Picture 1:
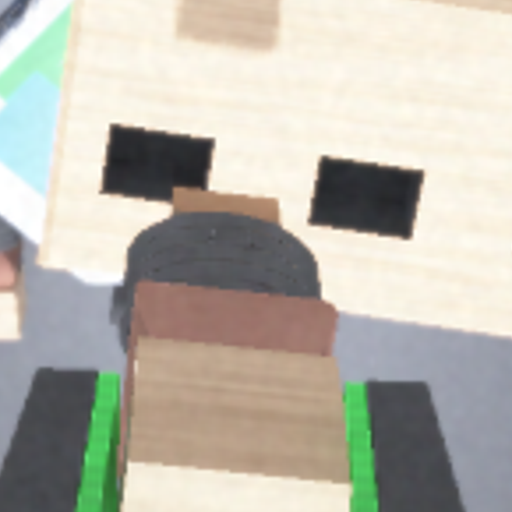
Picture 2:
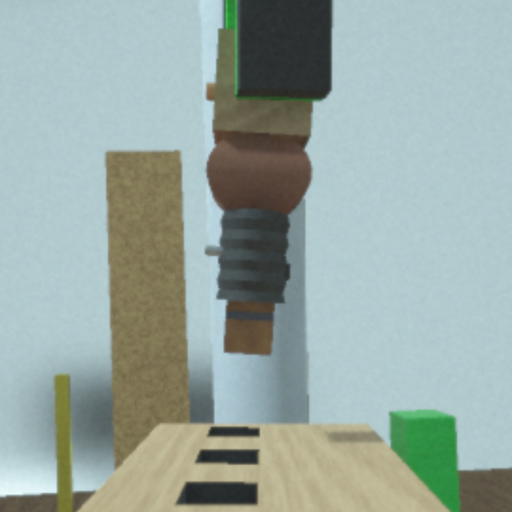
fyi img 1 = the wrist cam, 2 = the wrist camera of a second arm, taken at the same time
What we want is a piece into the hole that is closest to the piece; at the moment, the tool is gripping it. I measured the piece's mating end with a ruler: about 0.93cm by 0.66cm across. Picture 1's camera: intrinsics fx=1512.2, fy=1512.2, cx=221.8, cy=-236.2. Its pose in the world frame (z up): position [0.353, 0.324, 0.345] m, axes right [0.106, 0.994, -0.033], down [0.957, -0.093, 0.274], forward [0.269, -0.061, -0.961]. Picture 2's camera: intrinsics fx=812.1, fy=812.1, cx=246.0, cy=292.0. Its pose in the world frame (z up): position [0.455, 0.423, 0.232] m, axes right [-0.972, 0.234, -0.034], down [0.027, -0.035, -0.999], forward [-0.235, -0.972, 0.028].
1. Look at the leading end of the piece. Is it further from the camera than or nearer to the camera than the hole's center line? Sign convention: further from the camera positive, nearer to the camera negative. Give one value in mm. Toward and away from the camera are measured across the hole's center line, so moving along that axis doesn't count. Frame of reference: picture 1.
-1.6
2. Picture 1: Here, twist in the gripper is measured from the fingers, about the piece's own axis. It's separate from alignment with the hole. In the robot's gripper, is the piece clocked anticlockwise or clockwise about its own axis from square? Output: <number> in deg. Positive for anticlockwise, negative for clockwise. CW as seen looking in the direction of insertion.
-5.5
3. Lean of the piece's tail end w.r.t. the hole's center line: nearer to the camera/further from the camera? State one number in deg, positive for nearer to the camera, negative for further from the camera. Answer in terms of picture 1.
3.5
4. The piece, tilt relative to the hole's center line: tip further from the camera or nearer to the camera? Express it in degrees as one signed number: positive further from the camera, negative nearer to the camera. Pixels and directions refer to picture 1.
3.5
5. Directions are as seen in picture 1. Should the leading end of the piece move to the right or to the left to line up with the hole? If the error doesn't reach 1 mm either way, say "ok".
left
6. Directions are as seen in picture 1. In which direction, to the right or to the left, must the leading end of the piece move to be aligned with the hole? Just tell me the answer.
left
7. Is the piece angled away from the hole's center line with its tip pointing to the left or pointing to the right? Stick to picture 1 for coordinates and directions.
left
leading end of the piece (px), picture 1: (221, 225)
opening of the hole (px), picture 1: (157, 166)
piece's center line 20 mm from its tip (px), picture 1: (224, 353)
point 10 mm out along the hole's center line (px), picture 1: (149, 221)
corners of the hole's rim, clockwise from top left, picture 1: (109, 122), (216, 138), (204, 209), (99, 193)
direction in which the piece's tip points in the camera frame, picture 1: [-0.01, -0.18, 0.98]
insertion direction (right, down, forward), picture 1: [0.03, -0.24, 0.97]
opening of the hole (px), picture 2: (234, 432)
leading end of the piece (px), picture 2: (247, 351)
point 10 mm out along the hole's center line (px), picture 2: (234, 364)
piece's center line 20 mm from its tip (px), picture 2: (256, 210)
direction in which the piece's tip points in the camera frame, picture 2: [-0.06, 1.00, 0.00]
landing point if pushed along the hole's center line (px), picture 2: (247, 438)
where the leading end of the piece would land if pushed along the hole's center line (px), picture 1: (224, 157)
